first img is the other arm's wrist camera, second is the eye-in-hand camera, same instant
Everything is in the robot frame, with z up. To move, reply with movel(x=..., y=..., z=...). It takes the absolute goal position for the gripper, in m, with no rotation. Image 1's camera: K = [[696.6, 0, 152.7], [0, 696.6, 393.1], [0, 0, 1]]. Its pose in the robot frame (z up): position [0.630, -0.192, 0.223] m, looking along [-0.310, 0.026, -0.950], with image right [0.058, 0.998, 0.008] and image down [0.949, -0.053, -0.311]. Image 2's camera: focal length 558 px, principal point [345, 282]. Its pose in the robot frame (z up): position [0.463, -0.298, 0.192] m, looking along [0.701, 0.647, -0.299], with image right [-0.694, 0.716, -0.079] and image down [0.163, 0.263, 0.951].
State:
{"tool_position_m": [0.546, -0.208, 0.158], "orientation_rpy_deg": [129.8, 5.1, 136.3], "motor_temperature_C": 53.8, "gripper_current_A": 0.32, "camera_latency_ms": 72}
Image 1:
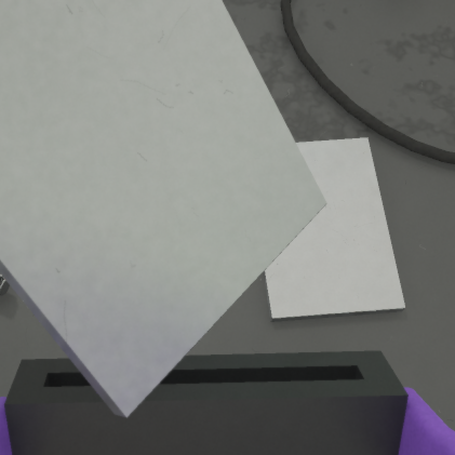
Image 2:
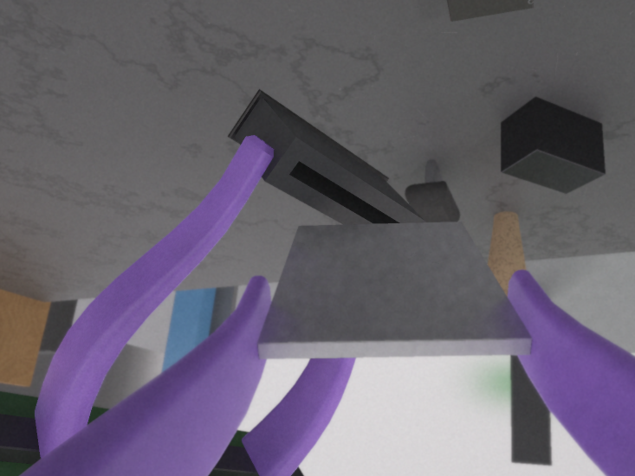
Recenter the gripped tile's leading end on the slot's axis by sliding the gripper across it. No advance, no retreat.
movel(x=0.546, y=-0.212, z=0.158)
